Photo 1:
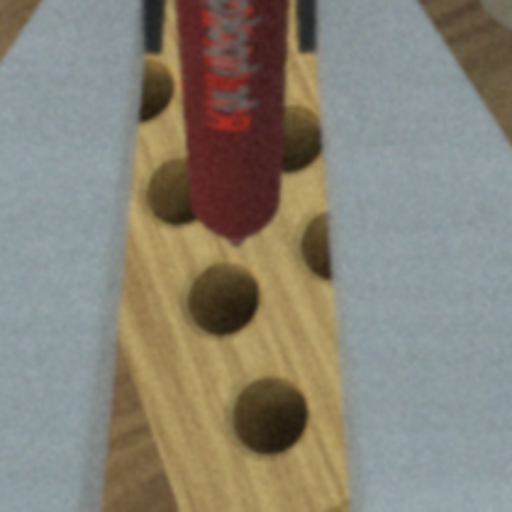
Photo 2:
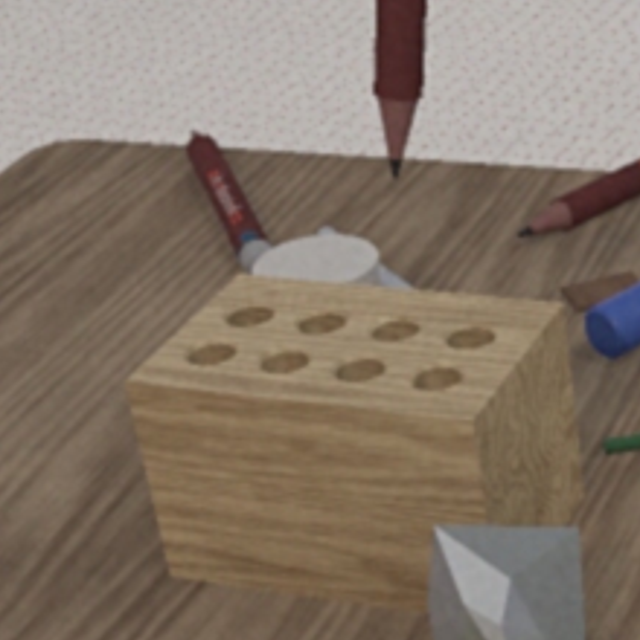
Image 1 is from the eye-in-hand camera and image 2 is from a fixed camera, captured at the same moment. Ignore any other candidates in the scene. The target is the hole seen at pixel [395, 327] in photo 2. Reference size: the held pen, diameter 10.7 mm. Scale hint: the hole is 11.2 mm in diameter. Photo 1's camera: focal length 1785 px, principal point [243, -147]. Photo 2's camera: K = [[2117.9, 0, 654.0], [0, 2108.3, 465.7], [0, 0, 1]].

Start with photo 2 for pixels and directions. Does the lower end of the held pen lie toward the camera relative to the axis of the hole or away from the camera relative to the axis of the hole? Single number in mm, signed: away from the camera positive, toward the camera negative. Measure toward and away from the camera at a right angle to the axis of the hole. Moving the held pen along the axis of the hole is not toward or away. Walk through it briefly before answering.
Photo 2: lower end at [395, 177], hole at [395, 327]
Photo 1: lower end at [236, 243], hole at [336, 242]
Let g be the gap along the axis, d the offset away from photo 2's camera, and s the offset to the right in photo 2
s ≈ 5.0 mm
In photo 2 it looks 31.9 mm out along the axis: 0.89 g + 0.46 d = 31.9
In photo 1 it looks -10.8 mm across the axis (right is positive): 0.93 d + 0.36 s = -10.8
Solving: g = 42.8 mm, d = -13.5 mm
Answer: -13.5

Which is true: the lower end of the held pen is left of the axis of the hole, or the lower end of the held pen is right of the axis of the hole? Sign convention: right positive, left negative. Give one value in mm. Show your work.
Lower end at [395, 177], hole at [395, 327]
Gap along the axis ≈ 42.8 mm
Pushed straight in, it lands at [421, 351]
Its miss has a component of 22.0 px right
Scale that way ≈ 4.41 px/mm
Offset = 22.0 / 4.41 = 5.0 mm
Answer: 5.0

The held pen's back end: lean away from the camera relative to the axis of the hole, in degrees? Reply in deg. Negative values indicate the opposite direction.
9

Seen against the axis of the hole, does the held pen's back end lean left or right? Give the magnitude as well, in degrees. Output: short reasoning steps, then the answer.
Lower end at [395, 177]
30 mm back along its center line: [400, 38]
If it were straight, that would be at [375, 45]
The difference has a component of 26.2 px right
At about 4.82 px/mm, that's 26.2 / 4.82 = 5.4 mm
Its back end leans asin(5.4 / 30) = 10° that way, so its lower end points left
Answer: Right, 10°

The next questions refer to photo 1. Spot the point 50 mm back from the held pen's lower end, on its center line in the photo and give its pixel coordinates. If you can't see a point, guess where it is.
[233, 86]

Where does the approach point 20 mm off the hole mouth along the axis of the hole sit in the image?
[308, 197]

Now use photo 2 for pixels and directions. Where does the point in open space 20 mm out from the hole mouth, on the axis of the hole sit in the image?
[383, 250]

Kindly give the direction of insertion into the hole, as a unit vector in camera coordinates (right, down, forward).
[0.07, 0.85, 0.53]

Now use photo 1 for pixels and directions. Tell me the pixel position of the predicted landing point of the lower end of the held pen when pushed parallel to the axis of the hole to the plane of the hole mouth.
[306, 334]

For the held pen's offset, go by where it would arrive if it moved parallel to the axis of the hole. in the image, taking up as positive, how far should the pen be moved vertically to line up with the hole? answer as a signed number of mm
+13.5 mm

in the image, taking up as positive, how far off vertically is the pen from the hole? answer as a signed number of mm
-13.5 mm
